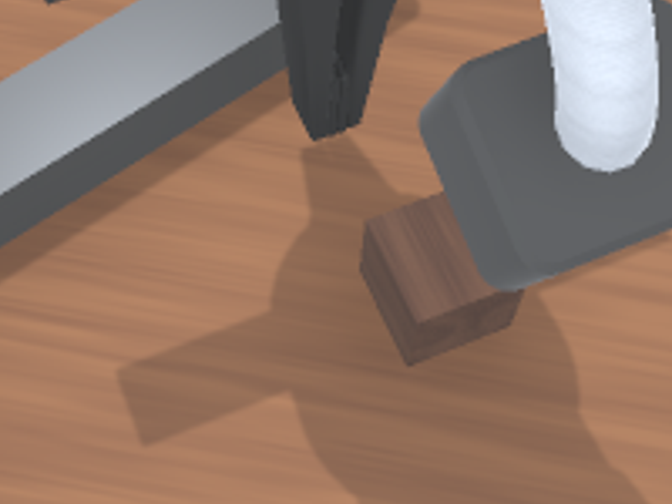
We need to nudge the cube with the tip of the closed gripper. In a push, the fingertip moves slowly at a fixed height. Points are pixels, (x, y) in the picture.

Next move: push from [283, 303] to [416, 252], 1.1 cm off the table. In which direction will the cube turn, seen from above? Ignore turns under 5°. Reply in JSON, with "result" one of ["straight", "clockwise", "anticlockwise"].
{"result": "clockwise"}
